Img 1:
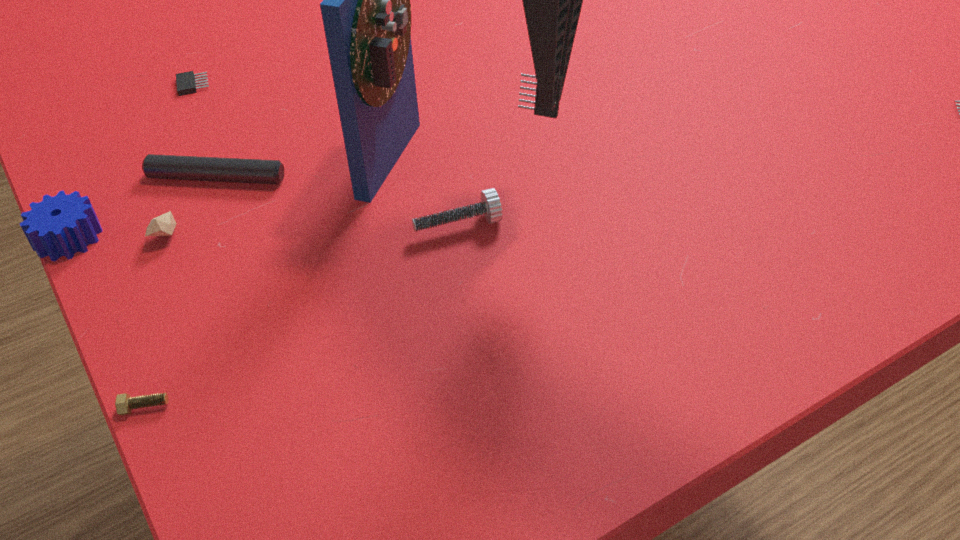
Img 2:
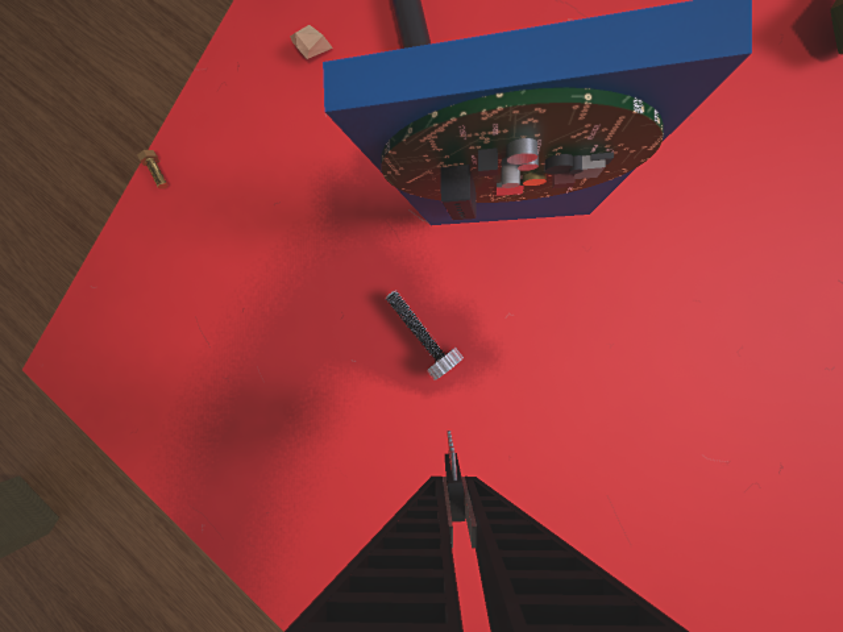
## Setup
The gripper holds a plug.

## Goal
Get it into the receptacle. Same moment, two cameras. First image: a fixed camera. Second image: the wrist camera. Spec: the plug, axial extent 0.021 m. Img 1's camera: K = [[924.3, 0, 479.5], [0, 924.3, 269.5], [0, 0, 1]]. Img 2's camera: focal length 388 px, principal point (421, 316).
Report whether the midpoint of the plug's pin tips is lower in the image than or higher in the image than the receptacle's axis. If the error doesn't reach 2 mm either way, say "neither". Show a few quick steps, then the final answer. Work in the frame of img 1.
Leading end at (519, 90), receptacle at (391, 64)
Gap along the axis ≈ 74.0 mm
Pushed straight in, it lands at (387, 69)
Its miss has a component of 5.7 px toward the bottom of the picture
Scale that way ≈ 1.9 px/mm
Offset = 5.7 / 1.9 = 3.0 mm
Final answer: Lower
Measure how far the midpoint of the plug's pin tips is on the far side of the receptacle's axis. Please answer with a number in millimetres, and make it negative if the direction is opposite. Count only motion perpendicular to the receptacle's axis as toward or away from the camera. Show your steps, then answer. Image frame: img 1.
Img 1: leading end at (519, 90), receptacle at (391, 64)
Img 2: leading end at (450, 440), receptacle at (460, 211)
Let g be the gap along the axis, d the offset away from img 1's camera, and s the offset downward in img 1
s ≈ 3.0 mm
In img 1 it looks 66.9 mm out along the axis: 0.93 g + 0.38 d = 66.9
In img 2 it looks -5.0 mm across the axis (right is positive): 0.87 d - 0.49 s = -5.0
Solving: g = 73.6 mm, d = -4.1 mm
Final answer: -4.1
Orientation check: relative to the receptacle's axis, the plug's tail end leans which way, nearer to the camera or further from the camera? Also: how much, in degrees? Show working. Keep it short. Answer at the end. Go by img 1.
If it were straight, the plug would be seen about 76° from end-on
It's seen about 79° from end-on
Its tail end leans 79 - 76 = 3° further from the camera, so its leading end points nearer to the camera
Final answer: 3° further
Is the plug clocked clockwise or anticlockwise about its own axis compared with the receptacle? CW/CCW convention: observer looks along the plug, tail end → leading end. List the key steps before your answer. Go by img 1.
Across its leading end, its midline runs from (518, 107) to (521, 73)
Matched to the receptacle, that would run from (519, 105) to (520, 75)
So it's rolled about 11° clockwise
Final answer: Clockwise
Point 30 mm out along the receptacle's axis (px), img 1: (443, 72)
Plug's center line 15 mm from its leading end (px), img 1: (548, 95)
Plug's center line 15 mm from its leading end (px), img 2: (454, 484)
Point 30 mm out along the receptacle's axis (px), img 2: (462, 305)
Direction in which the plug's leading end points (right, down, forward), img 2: [-0.08, -0.99, -0.06]
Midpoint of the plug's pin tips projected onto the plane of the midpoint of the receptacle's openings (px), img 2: (444, 212)
